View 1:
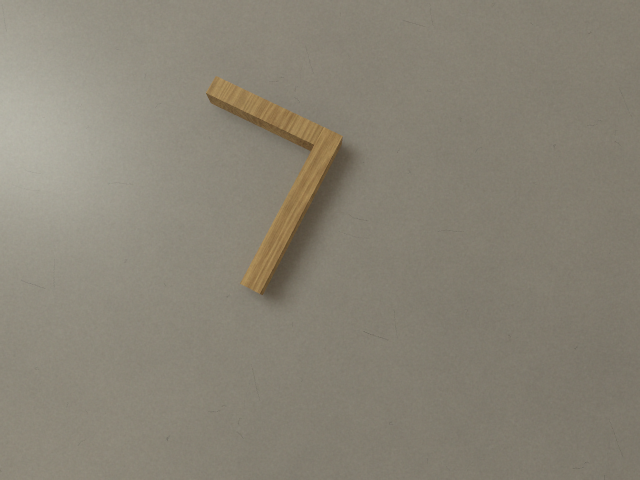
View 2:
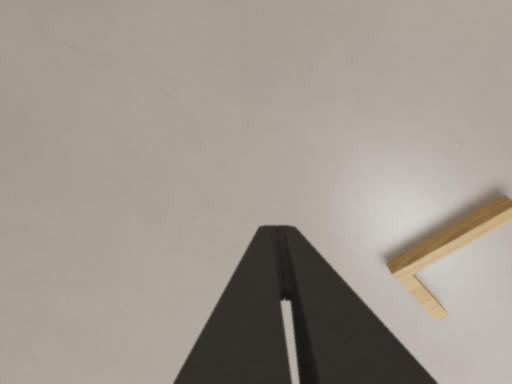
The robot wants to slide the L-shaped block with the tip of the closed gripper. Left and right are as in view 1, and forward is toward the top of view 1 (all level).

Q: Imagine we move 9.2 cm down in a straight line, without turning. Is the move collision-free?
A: Yes.
